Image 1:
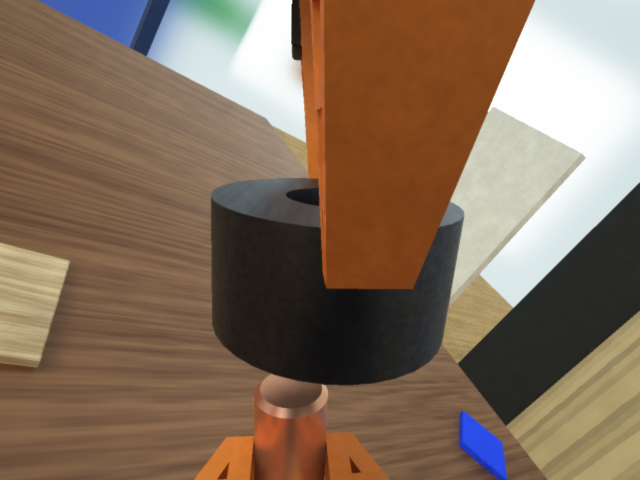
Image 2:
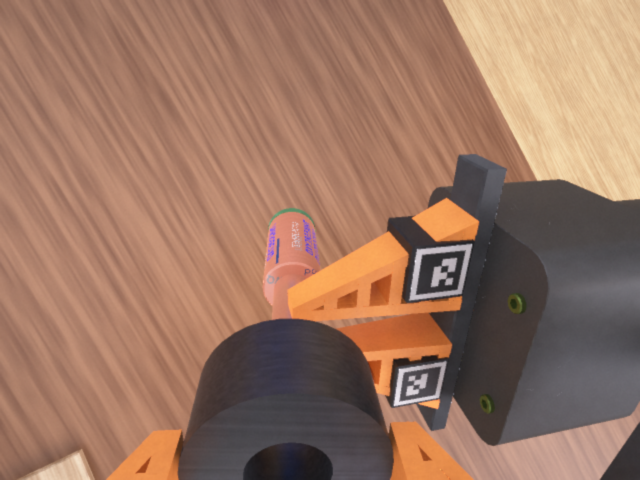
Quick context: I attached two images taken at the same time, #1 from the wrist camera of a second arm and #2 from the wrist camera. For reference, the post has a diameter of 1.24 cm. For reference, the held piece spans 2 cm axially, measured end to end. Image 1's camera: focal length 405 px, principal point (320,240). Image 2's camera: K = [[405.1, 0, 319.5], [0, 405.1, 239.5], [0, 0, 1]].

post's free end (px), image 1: (291,387)
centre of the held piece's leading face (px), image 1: (327,315)
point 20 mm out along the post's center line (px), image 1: (293,274)
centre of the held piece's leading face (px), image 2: (287,388)
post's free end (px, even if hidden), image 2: (294,366)
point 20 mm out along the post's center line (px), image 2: (295,437)
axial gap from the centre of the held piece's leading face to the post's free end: 1.2 cm
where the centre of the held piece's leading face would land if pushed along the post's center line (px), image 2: (287,349)
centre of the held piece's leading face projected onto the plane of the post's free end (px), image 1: (324,380)

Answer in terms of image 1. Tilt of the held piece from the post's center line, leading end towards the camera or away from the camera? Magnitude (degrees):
away, 1°

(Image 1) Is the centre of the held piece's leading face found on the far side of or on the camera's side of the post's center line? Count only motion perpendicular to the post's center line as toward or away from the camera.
far side

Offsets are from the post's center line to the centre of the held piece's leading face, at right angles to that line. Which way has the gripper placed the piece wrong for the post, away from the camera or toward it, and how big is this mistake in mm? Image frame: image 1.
Away from the camera, 2 mm.

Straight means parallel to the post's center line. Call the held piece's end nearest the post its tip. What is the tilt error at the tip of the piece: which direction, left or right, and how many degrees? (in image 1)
Left, 2°

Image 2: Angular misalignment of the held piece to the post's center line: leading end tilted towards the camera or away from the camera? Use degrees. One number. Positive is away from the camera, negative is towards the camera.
2

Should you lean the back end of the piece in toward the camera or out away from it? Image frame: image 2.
away

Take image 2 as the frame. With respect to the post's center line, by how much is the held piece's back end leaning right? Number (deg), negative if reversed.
1
